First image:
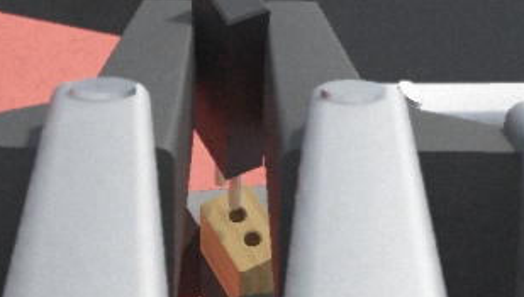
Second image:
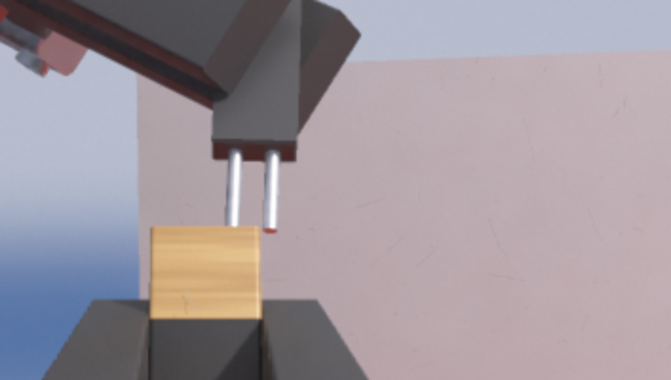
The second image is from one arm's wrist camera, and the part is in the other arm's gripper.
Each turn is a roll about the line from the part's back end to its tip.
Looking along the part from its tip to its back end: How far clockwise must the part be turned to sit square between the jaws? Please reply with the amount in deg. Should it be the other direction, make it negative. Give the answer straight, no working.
-27

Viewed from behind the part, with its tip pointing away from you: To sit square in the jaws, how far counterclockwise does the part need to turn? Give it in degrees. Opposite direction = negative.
-27

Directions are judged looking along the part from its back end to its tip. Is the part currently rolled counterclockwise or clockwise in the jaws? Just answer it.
counterclockwise

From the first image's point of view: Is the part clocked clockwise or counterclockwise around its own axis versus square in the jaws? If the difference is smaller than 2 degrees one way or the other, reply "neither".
counterclockwise
